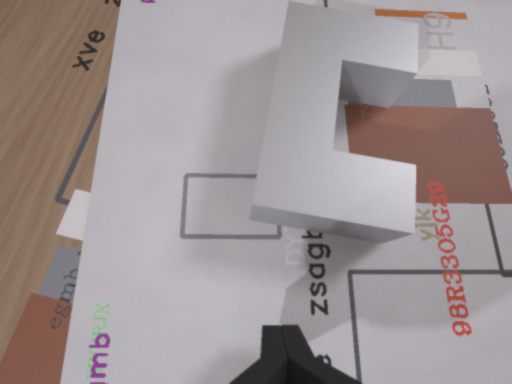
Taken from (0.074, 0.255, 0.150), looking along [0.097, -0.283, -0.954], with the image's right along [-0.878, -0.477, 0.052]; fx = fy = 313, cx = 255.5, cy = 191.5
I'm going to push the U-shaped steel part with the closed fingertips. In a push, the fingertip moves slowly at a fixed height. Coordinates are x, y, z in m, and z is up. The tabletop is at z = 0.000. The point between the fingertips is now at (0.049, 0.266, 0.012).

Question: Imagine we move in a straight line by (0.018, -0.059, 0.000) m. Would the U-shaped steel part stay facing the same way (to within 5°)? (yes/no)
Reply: yes

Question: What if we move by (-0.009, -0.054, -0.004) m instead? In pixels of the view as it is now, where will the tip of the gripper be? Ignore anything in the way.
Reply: (350, 239)
